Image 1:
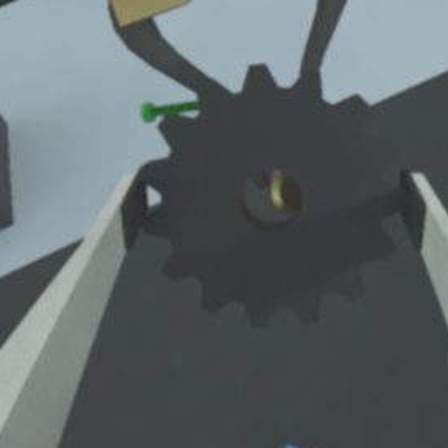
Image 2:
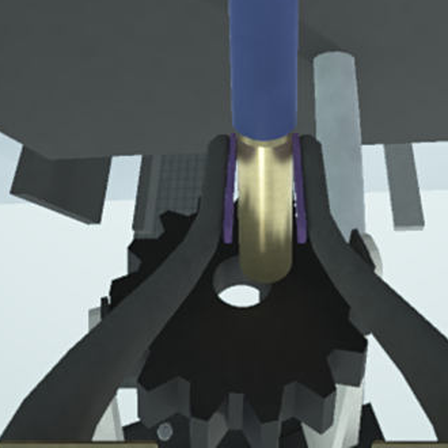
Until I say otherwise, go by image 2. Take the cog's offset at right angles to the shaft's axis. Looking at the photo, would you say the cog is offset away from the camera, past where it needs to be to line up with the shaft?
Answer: No
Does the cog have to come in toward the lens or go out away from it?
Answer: out
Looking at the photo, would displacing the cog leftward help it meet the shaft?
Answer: No
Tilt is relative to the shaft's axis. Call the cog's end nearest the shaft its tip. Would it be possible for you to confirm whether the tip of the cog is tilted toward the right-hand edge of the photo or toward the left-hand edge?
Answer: It is tilted toward the right-hand edge.
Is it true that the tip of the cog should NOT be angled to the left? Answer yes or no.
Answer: no
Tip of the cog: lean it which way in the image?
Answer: Left
